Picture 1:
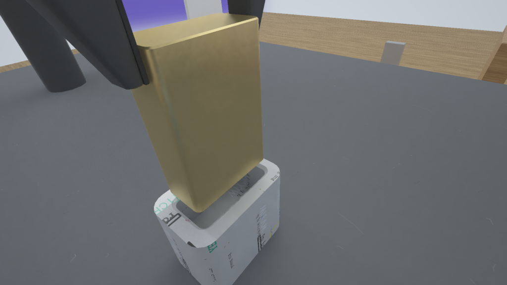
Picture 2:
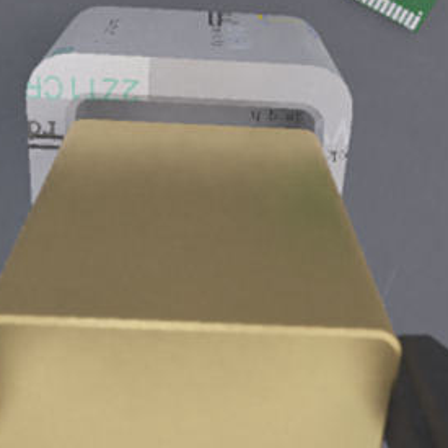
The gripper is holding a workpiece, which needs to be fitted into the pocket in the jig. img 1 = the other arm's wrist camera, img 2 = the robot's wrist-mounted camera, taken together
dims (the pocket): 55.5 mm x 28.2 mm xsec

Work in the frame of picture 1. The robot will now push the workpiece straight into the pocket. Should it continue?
Yes. It's lined up and straight, so push it straight in.

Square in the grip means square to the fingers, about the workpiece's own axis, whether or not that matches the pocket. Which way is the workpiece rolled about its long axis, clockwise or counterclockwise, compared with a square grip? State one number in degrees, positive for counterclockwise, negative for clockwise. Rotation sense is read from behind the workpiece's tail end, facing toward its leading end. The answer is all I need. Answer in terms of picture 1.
-3
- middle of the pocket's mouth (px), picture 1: [222, 185]
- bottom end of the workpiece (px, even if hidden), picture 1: [220, 173]
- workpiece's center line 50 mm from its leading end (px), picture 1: [205, 97]
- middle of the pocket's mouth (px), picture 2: [193, 165]
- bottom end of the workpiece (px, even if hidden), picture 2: [192, 182]
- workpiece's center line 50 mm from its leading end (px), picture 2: [188, 296]
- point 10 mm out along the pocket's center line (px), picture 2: [192, 181]
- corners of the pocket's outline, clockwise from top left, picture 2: [73, 100], [318, 112], [305, 225], [76, 214]
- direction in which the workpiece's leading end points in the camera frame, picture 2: [-0.01, -0.46, 0.89]
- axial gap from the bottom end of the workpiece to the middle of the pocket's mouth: 10.9 mm
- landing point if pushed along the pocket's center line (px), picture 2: [193, 165]
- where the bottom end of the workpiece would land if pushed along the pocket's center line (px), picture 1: [222, 185]
